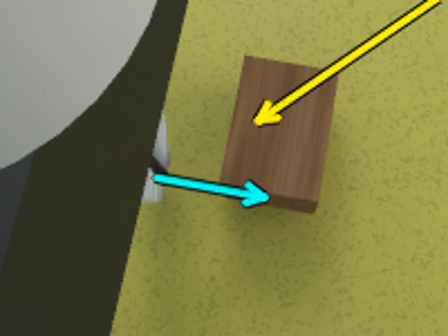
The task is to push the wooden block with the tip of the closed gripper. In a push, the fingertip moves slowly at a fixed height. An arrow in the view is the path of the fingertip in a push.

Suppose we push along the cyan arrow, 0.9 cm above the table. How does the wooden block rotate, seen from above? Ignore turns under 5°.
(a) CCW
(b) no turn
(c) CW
a
